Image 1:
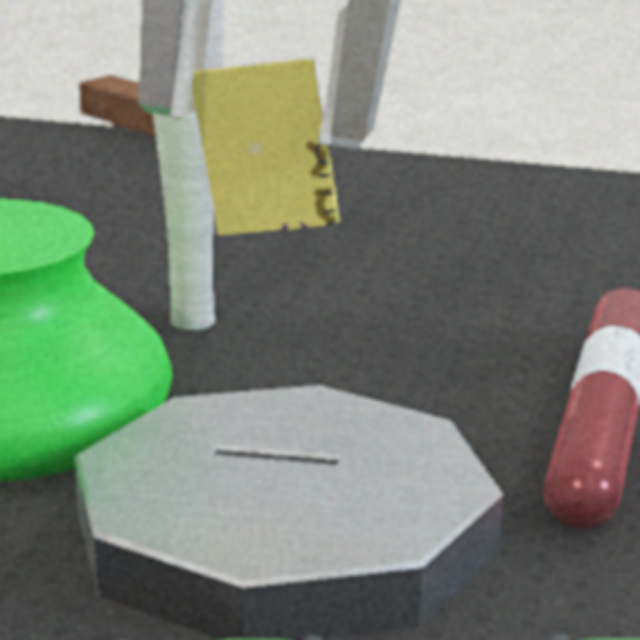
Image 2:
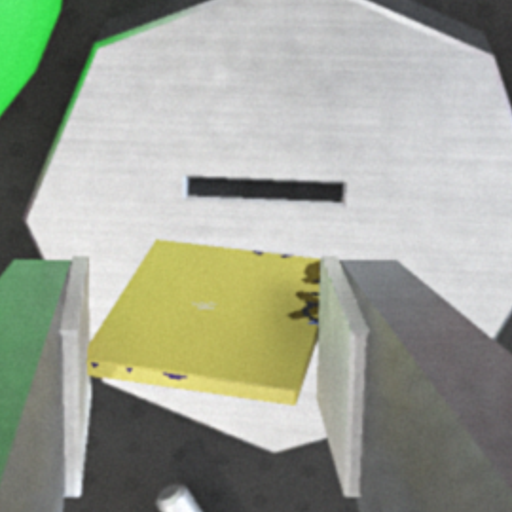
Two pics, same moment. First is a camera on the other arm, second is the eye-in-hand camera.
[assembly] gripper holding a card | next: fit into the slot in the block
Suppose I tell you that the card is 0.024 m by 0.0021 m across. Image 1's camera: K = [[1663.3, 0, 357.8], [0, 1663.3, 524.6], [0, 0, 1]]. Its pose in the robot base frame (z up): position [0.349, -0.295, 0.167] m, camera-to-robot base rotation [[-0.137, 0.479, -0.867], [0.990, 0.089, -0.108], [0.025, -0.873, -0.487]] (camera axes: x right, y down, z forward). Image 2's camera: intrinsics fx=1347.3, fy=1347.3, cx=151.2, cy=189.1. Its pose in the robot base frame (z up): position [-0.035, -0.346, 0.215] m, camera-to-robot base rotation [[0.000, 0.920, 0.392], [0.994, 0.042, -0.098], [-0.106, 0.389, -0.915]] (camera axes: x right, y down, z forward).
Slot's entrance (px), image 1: (275, 455)
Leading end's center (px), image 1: (278, 228)
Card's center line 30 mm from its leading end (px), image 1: (252, 75)
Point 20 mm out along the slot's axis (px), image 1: (275, 365)
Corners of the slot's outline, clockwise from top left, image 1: (216, 446), (337, 456), (335, 464), (212, 453)
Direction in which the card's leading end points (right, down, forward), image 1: [0.14, 0.87, 0.46]
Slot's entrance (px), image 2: (264, 191)
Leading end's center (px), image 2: (246, 256)
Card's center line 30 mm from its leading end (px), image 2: (189, 373)
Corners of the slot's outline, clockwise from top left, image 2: (186, 178), (343, 184), (342, 204), (186, 197)
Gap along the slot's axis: 44.8 mm
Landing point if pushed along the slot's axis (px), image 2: (258, 133)
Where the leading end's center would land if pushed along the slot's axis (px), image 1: (278, 433)
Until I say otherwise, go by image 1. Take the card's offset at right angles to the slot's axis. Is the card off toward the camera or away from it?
away
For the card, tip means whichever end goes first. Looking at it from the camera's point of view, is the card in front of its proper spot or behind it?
behind
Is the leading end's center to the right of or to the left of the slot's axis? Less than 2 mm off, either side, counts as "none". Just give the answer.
none
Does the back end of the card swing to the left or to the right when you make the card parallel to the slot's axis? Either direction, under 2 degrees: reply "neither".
Right
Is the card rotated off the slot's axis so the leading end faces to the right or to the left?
Right
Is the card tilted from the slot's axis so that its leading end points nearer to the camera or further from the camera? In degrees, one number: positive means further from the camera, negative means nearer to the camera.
-2
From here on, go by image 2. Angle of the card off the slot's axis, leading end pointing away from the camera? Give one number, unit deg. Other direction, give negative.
-1
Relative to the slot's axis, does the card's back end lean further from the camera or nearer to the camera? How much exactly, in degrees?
Further, 1 degree
